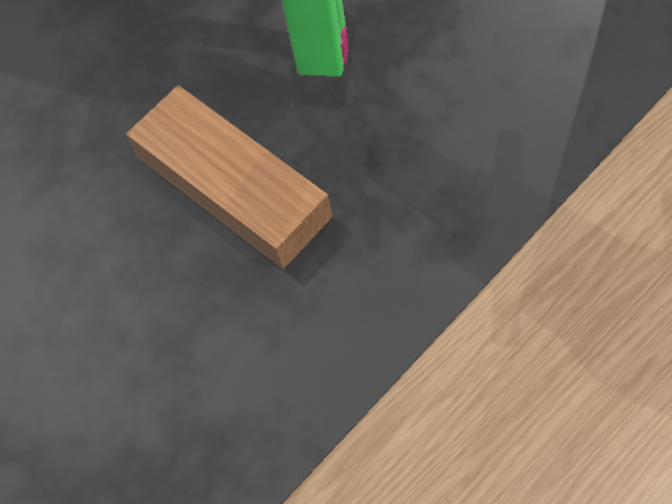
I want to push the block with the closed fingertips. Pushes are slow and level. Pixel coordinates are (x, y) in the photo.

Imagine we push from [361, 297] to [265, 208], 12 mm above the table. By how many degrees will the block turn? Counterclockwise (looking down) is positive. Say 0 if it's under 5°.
0
